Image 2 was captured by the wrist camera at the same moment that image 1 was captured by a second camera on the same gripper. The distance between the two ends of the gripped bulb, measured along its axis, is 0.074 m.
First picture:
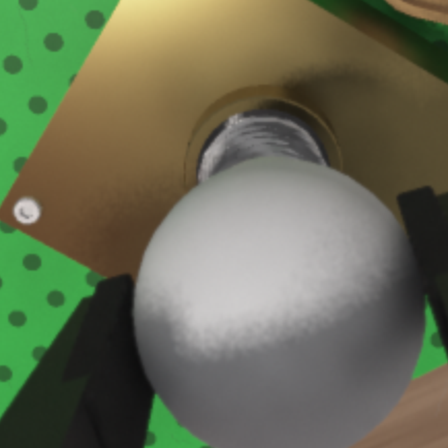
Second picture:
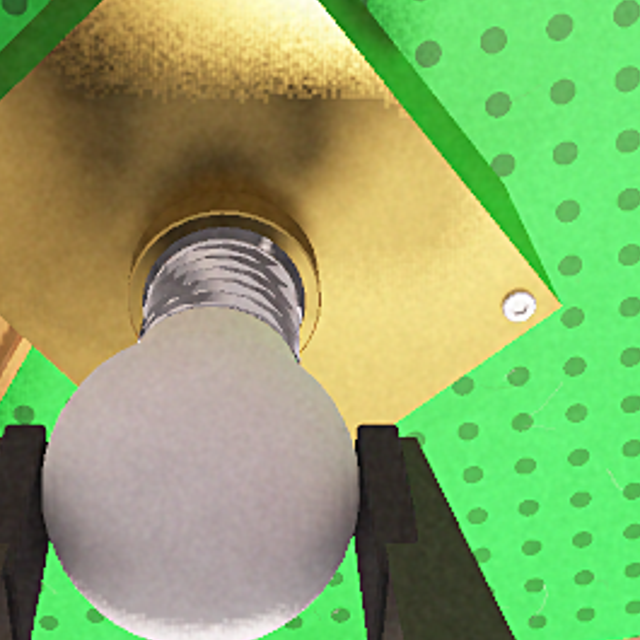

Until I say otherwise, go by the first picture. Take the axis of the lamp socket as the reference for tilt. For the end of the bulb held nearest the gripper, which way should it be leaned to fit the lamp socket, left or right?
left
